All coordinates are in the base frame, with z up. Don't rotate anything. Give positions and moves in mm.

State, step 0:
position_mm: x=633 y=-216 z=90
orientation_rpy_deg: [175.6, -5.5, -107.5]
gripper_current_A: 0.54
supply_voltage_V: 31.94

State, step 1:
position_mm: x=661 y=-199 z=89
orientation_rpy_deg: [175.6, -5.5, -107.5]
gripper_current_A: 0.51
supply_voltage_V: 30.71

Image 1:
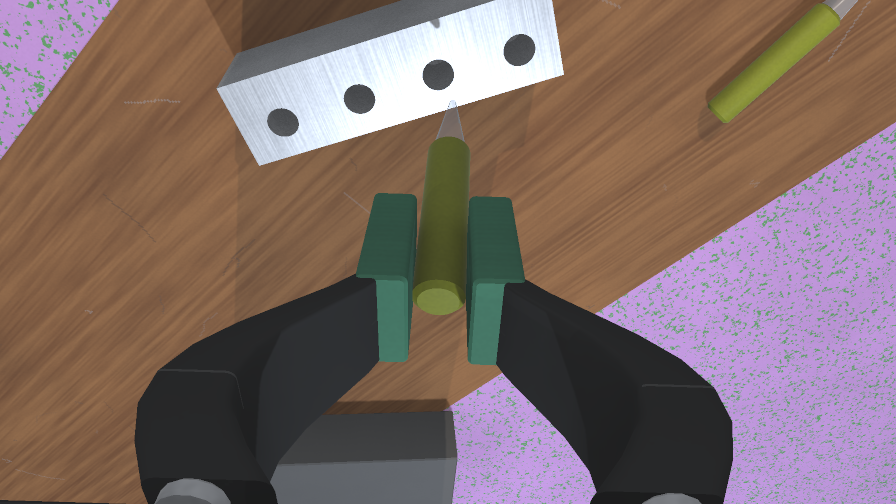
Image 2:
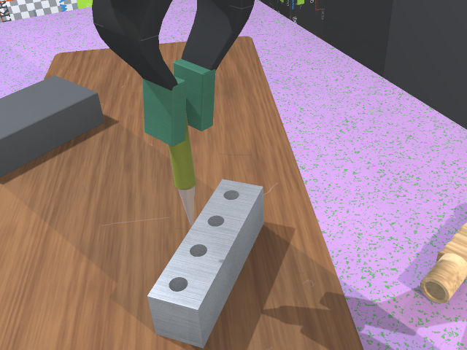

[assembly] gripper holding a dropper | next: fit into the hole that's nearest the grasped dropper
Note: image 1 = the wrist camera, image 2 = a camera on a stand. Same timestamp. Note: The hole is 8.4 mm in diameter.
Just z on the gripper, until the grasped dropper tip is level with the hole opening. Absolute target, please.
x=661 y=-199 z=71

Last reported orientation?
[175.6, -5.5, -107.5]
